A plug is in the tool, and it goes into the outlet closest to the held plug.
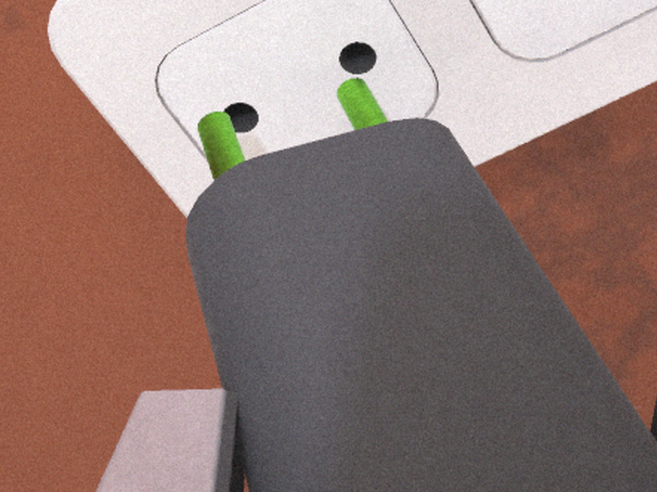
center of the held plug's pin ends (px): (283, 104)
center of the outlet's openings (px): (298, 88)
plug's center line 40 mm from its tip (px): (412, 389)
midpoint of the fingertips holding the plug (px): (447, 427)
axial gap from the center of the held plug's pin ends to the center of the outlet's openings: 5.2 mm

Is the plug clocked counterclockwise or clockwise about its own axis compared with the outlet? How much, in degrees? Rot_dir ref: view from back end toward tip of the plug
clockwise, 30 degrees

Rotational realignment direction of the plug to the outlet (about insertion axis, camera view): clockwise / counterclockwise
counterclockwise

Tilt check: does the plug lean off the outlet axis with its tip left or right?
left

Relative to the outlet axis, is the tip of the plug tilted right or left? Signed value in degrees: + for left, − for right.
20

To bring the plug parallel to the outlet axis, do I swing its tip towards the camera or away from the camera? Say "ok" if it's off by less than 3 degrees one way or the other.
away

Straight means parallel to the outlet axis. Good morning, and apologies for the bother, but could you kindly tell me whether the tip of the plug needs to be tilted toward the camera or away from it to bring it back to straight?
Away

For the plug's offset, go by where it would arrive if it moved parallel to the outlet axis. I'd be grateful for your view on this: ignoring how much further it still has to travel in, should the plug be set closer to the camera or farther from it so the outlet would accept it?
farther

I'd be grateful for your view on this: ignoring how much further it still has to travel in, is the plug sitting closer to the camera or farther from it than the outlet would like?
closer

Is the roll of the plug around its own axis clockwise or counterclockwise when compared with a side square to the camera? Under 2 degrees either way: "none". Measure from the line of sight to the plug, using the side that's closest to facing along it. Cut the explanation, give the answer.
clockwise
